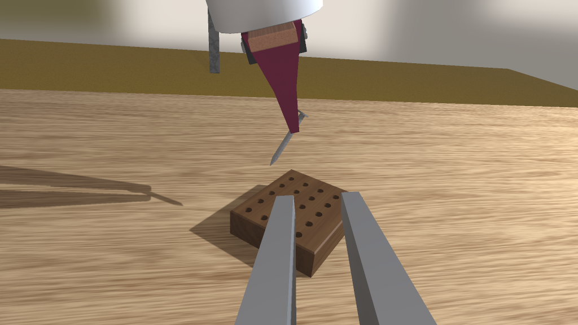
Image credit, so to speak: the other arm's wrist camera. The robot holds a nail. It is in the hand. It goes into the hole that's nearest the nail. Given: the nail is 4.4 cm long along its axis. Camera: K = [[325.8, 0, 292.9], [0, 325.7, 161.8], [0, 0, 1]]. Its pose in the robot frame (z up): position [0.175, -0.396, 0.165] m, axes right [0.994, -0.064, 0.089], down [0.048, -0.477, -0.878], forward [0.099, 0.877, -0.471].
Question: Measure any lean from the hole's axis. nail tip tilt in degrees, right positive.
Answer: -28
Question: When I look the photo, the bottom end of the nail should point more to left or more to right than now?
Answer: right
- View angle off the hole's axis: 56°
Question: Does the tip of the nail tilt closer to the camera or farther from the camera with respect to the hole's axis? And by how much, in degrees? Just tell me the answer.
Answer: Closer, 19°
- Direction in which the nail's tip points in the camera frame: [-0.54, 0.84, 0.11]
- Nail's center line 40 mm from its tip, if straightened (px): [273, 113]
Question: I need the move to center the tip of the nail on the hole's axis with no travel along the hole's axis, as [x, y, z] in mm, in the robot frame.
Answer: [2.1, -1.0, 0.0]
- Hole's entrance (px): [271, 193]
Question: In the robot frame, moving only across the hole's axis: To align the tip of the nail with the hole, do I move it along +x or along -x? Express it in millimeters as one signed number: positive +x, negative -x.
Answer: 2.1
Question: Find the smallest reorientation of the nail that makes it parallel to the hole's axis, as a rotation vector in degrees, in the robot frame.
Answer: [16, -29, 0]
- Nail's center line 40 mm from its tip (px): [300, 118]
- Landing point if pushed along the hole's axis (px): [268, 192]
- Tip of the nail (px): [270, 165]
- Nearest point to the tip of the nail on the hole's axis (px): [273, 166]
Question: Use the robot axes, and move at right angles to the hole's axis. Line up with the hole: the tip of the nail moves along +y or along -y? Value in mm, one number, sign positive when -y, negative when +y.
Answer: 1.0
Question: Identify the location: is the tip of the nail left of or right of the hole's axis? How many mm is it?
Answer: Left, 2.1 mm
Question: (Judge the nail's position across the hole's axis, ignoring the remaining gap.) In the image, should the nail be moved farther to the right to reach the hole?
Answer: Yes
